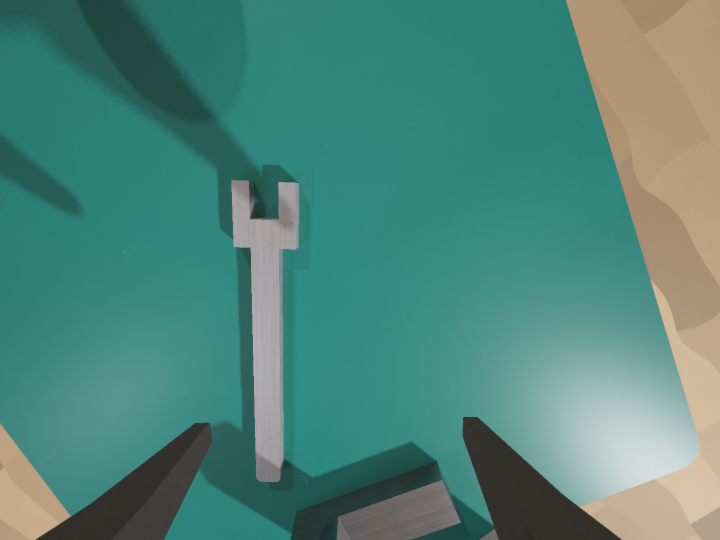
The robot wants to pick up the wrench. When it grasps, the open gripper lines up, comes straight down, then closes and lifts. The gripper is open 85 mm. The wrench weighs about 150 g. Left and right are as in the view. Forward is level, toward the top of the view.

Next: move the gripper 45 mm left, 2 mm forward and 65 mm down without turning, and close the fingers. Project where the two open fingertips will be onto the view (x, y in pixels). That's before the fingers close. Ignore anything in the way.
(172, 345) and (340, 341)

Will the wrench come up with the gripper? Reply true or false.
true
